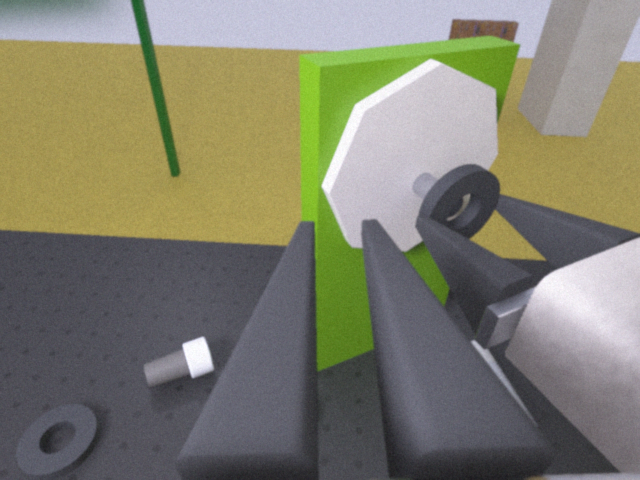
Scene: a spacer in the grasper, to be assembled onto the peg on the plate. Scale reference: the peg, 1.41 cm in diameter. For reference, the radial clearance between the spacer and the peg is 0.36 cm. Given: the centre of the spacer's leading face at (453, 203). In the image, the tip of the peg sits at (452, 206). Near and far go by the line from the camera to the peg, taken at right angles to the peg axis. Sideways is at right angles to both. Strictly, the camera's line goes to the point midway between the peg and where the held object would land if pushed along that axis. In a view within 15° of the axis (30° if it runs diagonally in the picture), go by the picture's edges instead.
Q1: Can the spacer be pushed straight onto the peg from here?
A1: Yes. It's lined up and straight, so slide it straight on.
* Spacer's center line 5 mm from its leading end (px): (460, 208)
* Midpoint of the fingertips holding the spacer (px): (457, 208)
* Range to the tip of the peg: 23.0 cm

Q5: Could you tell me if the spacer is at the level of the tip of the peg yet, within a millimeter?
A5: Yes
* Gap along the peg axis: 0.1 mm
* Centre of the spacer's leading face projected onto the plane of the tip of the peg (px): (453, 203)
